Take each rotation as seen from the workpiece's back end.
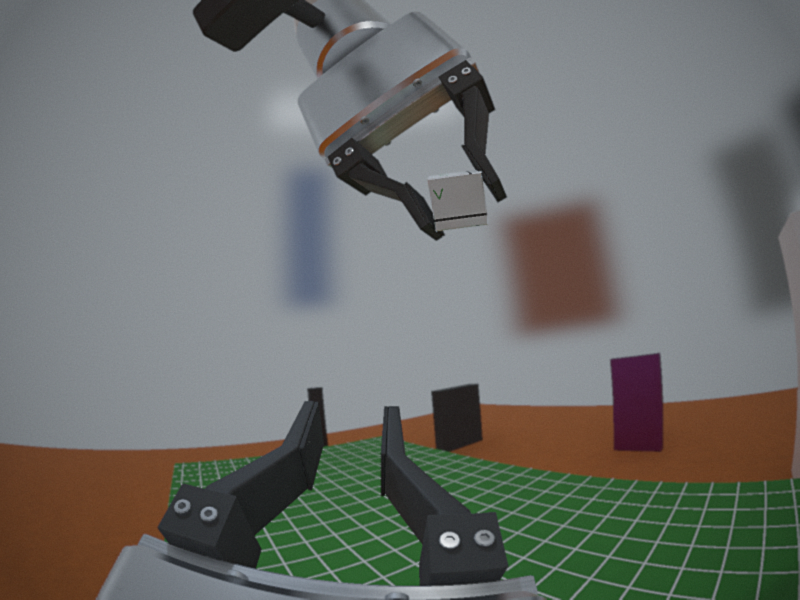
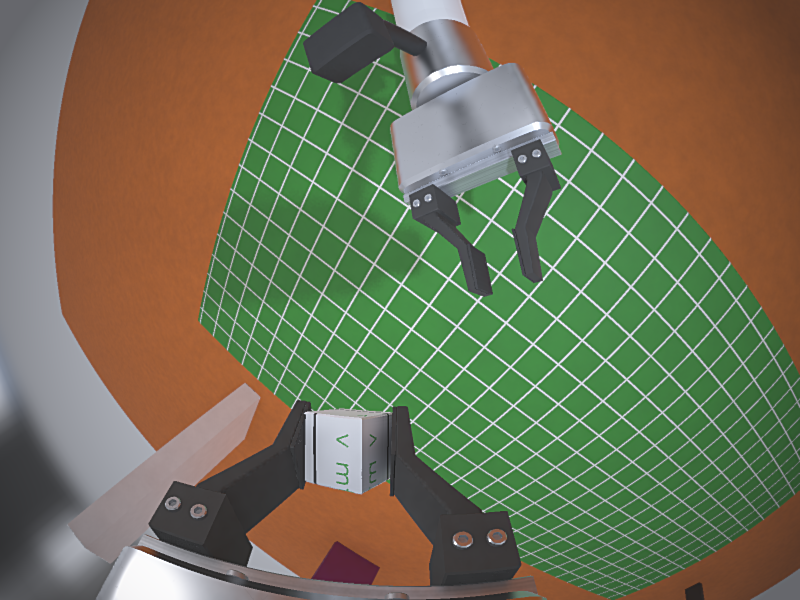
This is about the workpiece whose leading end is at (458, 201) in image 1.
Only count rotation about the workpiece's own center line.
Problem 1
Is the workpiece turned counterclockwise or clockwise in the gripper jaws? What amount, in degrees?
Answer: counterclockwise, 25°
